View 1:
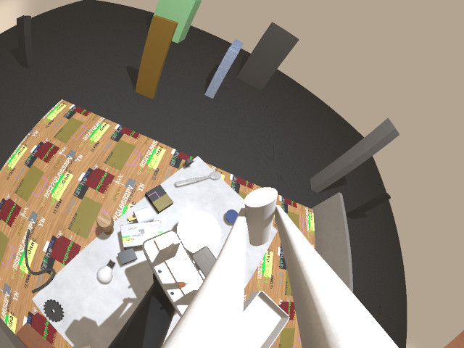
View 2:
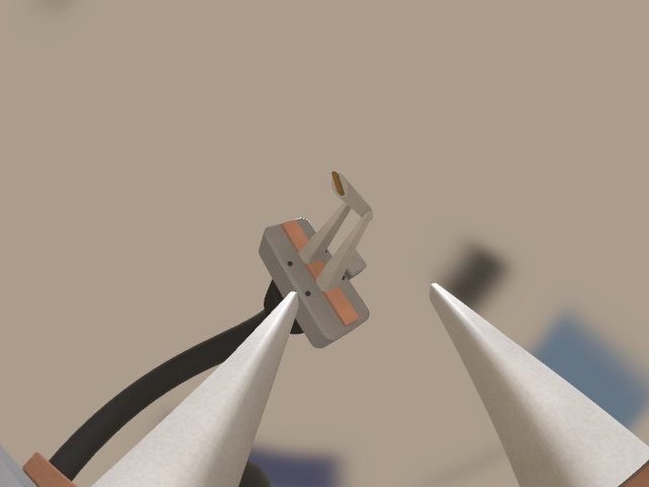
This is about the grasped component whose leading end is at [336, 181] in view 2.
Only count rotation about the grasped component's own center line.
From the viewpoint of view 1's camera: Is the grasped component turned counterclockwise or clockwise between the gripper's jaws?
counterclockwise
